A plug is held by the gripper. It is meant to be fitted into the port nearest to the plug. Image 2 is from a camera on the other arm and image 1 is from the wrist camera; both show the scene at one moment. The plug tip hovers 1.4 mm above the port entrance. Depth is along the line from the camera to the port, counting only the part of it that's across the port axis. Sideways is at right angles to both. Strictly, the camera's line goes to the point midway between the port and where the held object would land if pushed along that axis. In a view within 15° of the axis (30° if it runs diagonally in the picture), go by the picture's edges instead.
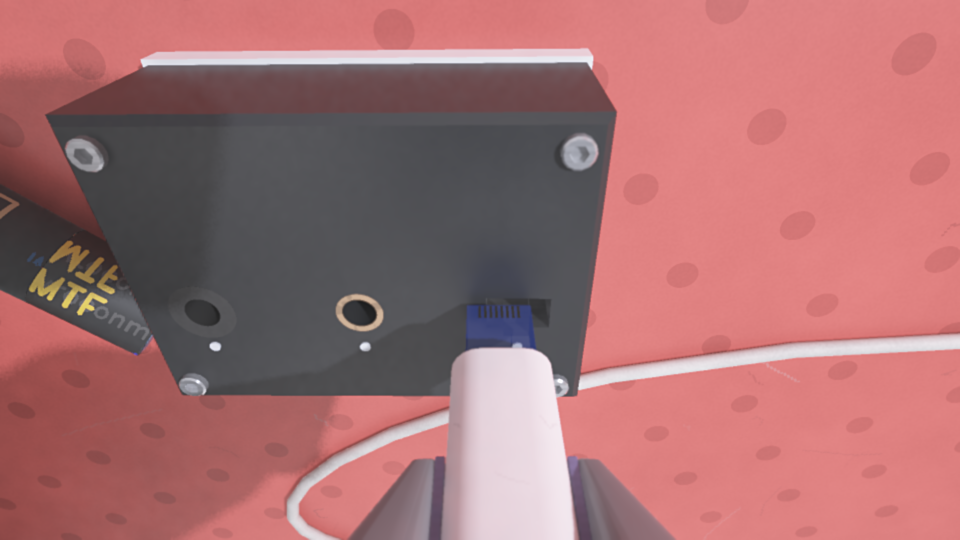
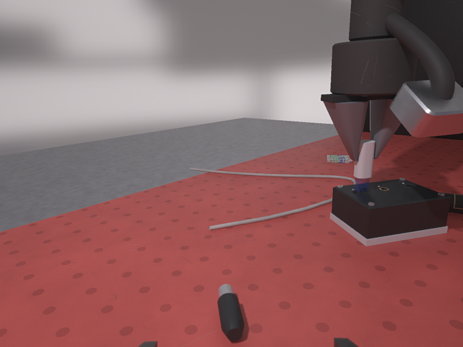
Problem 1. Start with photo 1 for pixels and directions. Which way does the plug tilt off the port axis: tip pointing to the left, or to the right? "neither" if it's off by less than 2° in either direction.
neither

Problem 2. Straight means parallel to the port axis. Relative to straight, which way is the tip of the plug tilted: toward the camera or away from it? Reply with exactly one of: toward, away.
away

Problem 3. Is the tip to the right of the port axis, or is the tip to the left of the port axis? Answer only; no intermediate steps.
left

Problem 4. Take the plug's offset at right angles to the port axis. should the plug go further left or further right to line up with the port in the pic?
further right
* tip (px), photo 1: (498, 318)
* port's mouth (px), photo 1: (518, 313)
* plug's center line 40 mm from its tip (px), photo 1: (507, 520)
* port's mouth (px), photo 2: (358, 192)
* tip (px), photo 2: (361, 190)
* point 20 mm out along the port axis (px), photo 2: (359, 173)
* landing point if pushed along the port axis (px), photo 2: (361, 191)
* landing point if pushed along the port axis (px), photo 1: (498, 314)
